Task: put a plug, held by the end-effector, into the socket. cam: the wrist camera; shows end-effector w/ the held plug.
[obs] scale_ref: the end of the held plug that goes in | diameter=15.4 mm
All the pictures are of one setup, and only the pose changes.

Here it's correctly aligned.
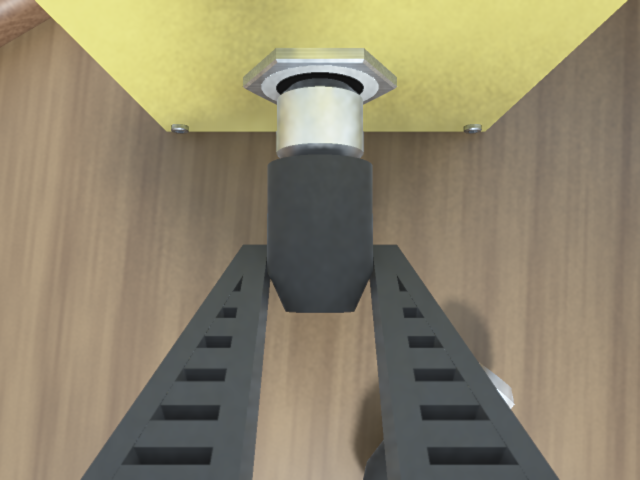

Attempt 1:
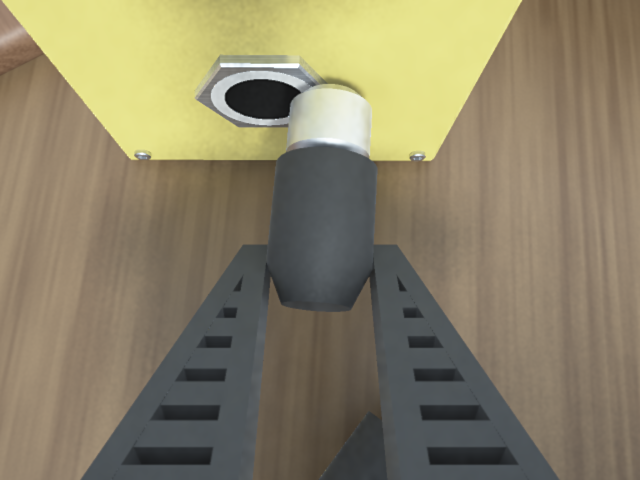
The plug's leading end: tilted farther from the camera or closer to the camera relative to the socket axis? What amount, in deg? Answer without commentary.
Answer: closer, 0.3°
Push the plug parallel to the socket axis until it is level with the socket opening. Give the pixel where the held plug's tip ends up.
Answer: (331, 90)
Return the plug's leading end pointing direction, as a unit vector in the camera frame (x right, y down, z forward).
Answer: [0.07, -0.96, 0.25]
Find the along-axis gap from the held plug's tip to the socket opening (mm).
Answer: 1.7 mm

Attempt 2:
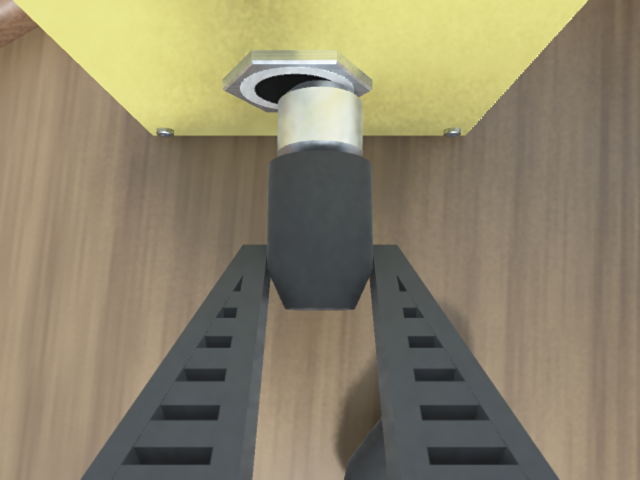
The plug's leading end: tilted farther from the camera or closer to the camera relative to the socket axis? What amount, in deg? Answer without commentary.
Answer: farther, 3.4°
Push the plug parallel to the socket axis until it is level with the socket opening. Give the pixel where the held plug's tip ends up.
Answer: (320, 91)
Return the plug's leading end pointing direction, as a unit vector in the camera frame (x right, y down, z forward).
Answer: [0.00, -0.99, 0.16]
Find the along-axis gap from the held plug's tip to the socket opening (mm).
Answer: 0.5 mm

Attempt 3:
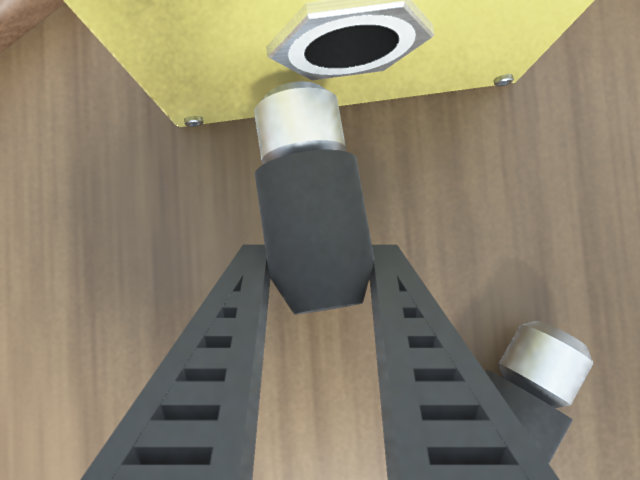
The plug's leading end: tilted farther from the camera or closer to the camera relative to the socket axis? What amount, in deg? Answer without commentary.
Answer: farther, 4.4°
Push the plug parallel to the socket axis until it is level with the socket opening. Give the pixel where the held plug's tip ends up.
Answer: (292, 81)
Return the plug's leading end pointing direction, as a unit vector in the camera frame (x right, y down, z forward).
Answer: [-0.16, -0.97, 0.16]
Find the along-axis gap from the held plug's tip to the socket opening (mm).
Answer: 2.6 mm

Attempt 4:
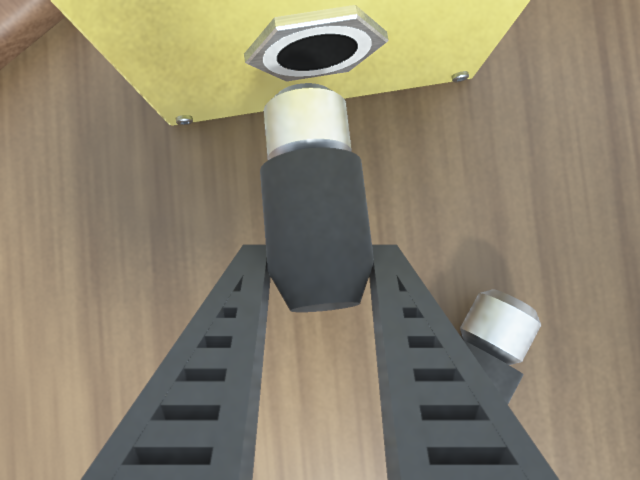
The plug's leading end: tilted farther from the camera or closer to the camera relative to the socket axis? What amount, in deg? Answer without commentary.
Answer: farther, 8.8°
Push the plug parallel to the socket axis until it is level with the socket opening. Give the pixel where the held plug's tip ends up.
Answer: (296, 54)
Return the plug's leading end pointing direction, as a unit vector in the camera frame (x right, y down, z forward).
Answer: [-0.10, -0.97, 0.23]
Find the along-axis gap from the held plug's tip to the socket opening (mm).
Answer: 8.5 mm

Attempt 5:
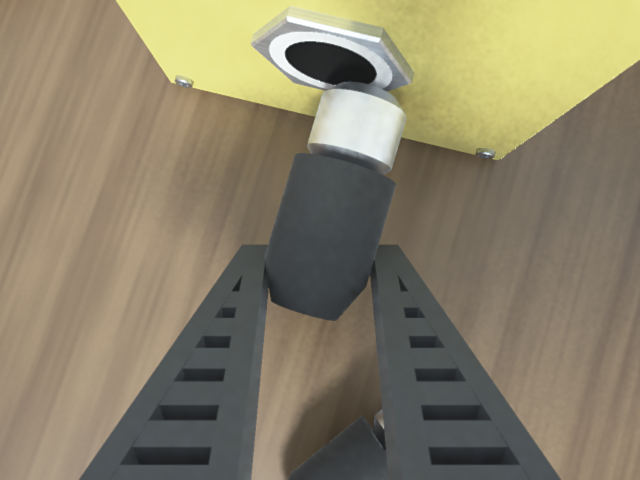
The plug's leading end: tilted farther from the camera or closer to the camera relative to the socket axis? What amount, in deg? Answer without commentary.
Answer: closer, 4.4°
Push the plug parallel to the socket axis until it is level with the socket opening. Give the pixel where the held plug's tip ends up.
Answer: (369, 87)
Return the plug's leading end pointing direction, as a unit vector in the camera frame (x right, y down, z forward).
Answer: [0.28, -0.96, 0.02]
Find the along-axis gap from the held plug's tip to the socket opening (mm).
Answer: 1.3 mm

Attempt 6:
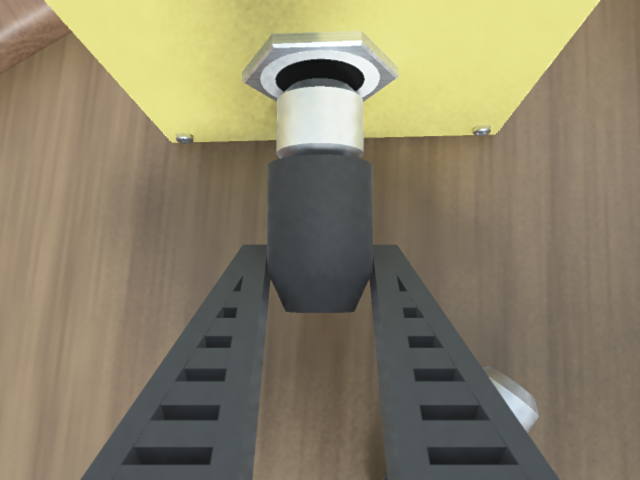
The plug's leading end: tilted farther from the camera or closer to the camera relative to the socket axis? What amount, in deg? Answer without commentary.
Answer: closer, 5.2°
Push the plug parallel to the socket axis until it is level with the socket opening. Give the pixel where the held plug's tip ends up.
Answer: (319, 85)
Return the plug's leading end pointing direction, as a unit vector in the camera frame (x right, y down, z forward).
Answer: [0.00, -1.00, 0.08]
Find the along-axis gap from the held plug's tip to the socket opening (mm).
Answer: 0.8 mm

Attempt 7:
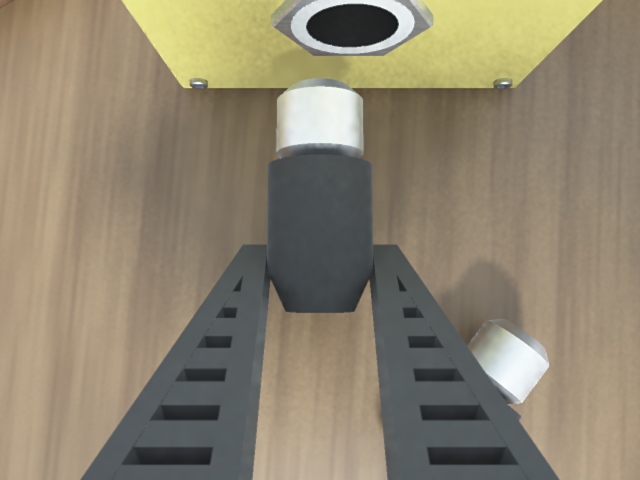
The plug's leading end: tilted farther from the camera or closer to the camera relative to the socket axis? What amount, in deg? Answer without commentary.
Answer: 0.0°
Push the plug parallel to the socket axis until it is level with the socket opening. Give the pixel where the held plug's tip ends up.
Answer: (319, 41)
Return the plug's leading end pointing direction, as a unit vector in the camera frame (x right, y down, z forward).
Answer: [0.00, -1.00, 0.08]
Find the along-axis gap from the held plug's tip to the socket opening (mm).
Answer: 8.9 mm
